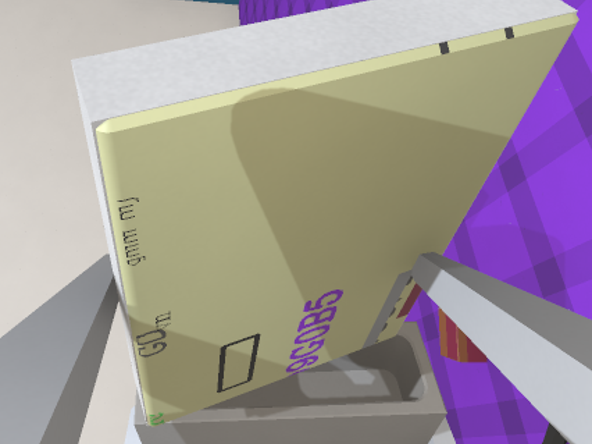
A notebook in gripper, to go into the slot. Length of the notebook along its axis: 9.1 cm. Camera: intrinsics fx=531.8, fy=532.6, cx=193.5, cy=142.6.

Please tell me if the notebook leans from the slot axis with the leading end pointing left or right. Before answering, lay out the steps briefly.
Leading end at (269, 354)
50 mm back along its center line: (297, 232)
If it were straight, that would be at (274, 226)
The difference has a component of 23.2 px right
At about 5.69 px/mm, that's 23.2 / 5.69 = 4.1 mm
Its tail end leans asin(4.1 / 50) = 5° that way, so its leading end points left
Final answer: Left
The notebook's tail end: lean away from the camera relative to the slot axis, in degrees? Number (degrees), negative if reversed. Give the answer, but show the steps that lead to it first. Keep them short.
If it were straight, the notebook would be seen about 25° from end-on
It's seen about 25° from end-on
Its tail end leans 25 - 25 = 0°
Final answer: 0
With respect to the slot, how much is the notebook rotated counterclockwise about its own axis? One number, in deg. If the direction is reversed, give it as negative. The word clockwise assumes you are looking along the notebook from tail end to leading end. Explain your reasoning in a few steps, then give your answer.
Across its leading end, its midline runs from (142, 400) to (382, 313)
Matched to the slot, that would run from (137, 355) to (400, 353)
So it's rolled about 19° counterclockwise
Final answer: +19
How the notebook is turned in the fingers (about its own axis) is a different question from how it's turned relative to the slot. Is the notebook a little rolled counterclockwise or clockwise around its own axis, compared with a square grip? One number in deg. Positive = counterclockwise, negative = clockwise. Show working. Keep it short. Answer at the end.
Across its leading end, its midline runs from (142, 400) to (382, 313)
Square in the fingers, that would run from (137, 355) to (400, 353)
So it's rolled about 19° counterclockwise
Final answer: +19
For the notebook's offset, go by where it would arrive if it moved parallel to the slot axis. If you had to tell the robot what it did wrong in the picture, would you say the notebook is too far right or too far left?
I'd say it's too far left.
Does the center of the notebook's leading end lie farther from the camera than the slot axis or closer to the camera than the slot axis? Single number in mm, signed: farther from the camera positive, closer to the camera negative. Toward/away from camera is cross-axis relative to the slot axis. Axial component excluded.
-1.1
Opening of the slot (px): (282, 369)
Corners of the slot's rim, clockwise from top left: (151, 343), (408, 332), (429, 398), (147, 409)
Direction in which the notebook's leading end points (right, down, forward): [0.00, 0.71, 0.70]
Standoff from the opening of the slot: 9.9 mm
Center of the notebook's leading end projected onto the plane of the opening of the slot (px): (268, 372)
